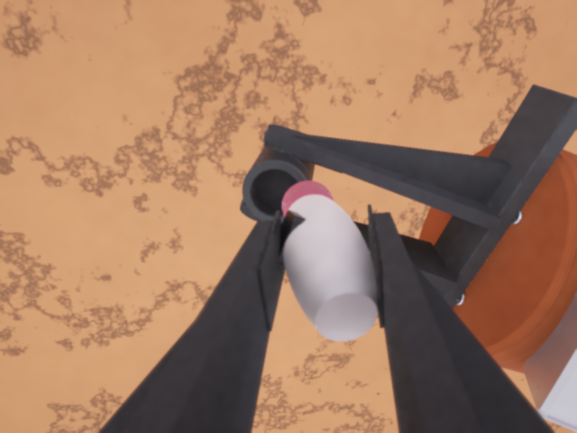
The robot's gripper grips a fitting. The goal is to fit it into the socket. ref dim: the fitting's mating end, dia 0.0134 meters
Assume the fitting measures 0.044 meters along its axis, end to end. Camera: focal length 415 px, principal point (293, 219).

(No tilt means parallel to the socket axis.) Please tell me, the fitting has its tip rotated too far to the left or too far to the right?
Too far to the left.

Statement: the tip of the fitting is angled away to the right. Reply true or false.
false

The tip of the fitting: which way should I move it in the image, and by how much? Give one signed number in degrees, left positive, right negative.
-13°

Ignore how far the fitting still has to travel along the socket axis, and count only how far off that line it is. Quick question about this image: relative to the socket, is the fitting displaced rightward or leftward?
It's displaced rightward.

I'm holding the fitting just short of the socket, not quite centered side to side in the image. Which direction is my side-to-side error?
Rightward.

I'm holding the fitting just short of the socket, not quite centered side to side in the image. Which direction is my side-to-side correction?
Leftward.

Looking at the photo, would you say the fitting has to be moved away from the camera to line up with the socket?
Yes
